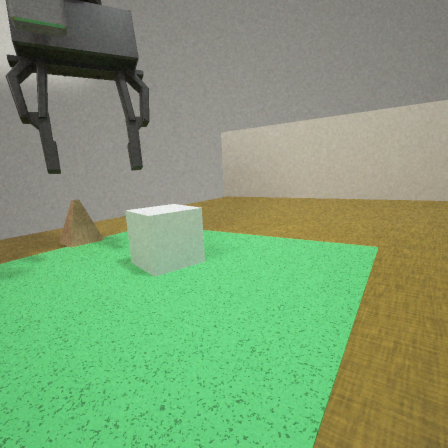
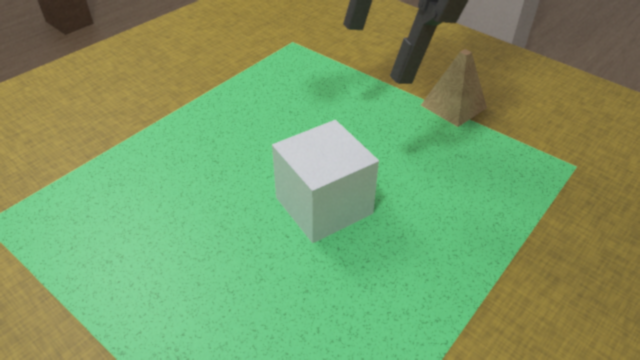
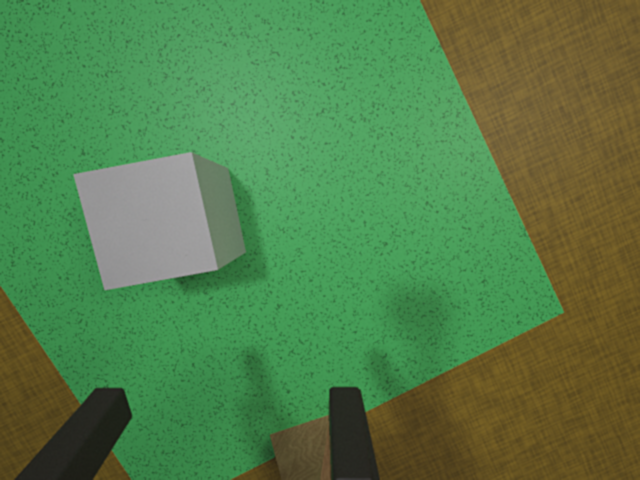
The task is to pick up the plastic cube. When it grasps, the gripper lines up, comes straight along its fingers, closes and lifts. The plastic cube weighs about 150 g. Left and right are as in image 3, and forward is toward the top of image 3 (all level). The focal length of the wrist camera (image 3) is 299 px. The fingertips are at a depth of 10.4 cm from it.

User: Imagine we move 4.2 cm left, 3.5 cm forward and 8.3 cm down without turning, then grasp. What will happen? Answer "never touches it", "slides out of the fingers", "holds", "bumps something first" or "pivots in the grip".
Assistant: holds

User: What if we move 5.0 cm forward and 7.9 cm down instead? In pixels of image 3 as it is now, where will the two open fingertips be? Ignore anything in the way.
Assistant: (207, 237) and (324, 237)

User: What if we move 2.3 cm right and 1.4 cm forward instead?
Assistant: (195, 362) and (397, 362)

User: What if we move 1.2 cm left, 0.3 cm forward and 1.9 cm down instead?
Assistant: (127, 366) and (296, 366)

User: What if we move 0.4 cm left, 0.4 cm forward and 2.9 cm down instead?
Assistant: (161, 350) and (317, 349)

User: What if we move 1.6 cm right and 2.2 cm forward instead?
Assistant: (173, 340) and (377, 340)

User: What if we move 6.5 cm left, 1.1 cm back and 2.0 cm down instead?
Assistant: (5, 397) and (172, 396)

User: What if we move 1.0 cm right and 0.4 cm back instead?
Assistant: (159, 413) and (357, 412)

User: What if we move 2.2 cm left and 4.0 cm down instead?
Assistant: (135, 347) and (279, 347)
